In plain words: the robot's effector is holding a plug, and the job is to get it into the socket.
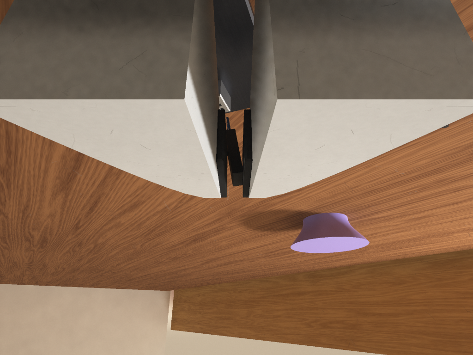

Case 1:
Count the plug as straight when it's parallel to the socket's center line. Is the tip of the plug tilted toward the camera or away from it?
away
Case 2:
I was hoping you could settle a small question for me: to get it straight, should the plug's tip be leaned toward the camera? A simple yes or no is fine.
Yes
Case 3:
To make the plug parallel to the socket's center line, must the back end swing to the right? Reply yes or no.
no
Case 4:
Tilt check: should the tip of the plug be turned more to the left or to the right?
right
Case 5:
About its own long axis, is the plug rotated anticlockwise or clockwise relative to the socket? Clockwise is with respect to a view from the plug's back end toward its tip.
clockwise
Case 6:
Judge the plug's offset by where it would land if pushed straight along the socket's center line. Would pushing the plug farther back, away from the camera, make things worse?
No
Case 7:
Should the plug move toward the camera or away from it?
away
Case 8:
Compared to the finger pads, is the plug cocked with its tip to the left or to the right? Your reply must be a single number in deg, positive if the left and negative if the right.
9
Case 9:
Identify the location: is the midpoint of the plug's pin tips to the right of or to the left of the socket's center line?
right
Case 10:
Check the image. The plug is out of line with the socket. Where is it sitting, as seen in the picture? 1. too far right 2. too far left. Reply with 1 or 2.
1
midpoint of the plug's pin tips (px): (227, 122)
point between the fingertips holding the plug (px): (234, 175)
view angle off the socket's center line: 50°
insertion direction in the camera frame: [0.00, -0.90, 0.44]
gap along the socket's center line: 9 mm
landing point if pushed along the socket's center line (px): (227, 103)
